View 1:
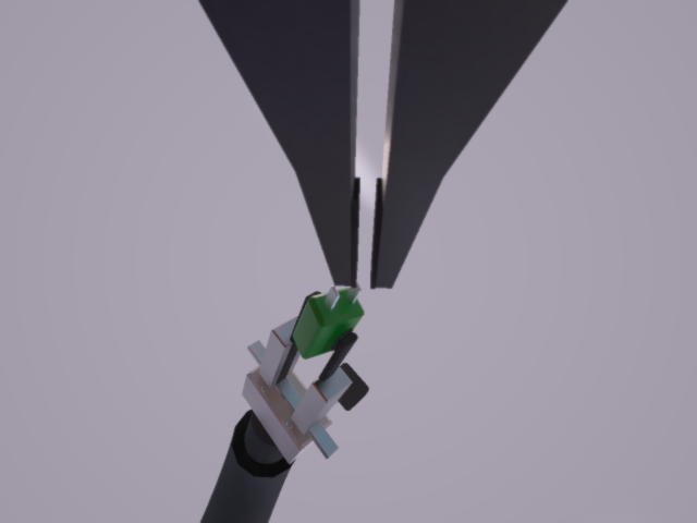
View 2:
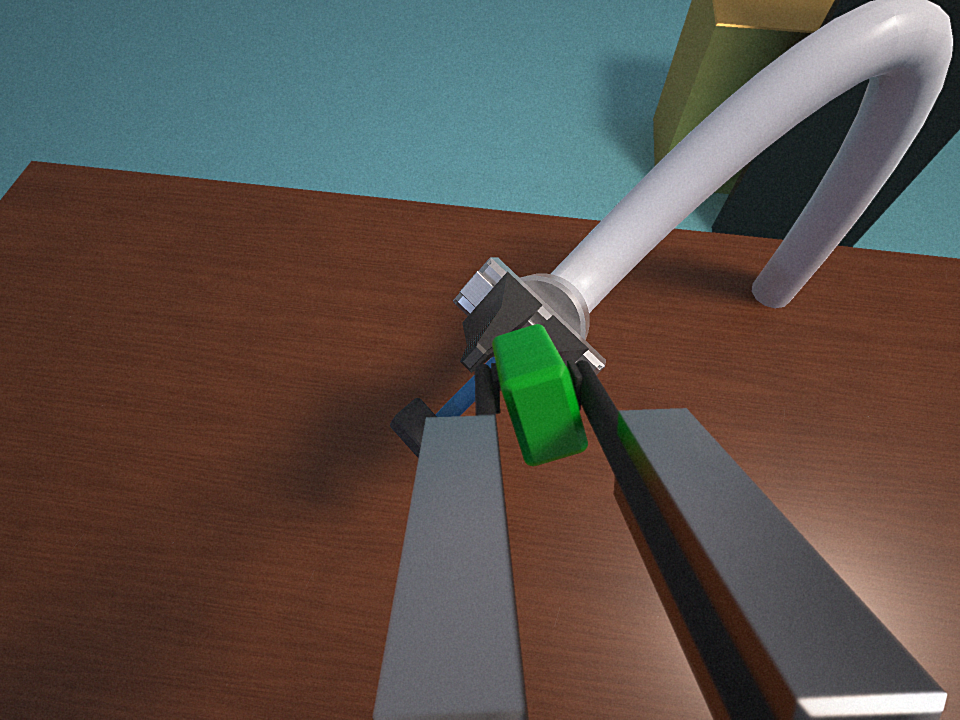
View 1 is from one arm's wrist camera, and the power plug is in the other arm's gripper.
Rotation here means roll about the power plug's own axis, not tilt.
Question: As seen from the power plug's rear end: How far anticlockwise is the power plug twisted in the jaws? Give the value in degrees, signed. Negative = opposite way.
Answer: 16

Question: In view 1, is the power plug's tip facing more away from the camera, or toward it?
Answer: toward
